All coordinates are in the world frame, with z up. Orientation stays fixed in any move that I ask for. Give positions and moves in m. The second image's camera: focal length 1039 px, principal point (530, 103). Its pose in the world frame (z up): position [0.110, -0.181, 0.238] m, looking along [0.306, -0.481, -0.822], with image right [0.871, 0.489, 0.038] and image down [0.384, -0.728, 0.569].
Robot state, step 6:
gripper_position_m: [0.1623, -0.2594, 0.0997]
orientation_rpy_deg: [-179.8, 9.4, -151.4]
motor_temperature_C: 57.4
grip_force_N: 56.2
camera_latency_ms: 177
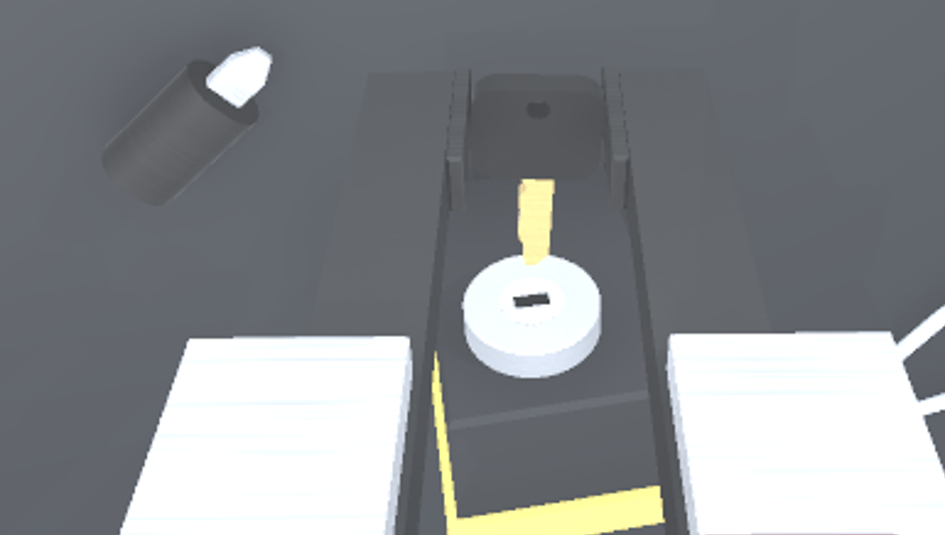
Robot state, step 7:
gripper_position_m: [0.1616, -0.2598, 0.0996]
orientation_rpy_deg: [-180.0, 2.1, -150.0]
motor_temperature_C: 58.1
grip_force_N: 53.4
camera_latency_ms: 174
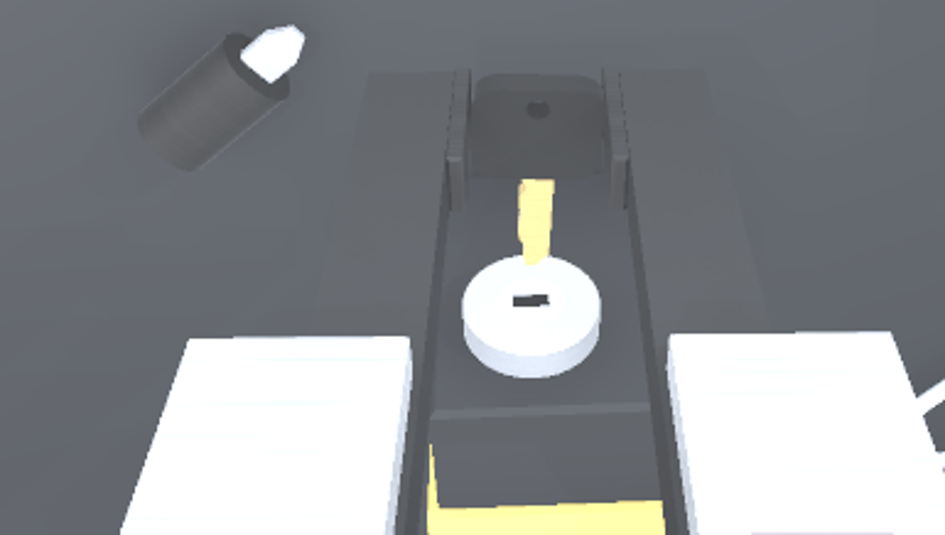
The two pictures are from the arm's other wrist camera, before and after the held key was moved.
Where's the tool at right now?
[0.1616, -0.2598, 0.0996]
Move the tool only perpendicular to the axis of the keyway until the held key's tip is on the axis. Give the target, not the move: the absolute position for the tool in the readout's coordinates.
[0.1617, -0.2598, 0.0980]
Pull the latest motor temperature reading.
58.1 C
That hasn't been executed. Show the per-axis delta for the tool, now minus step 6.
[-0.0007, -0.0004, -0.0001]
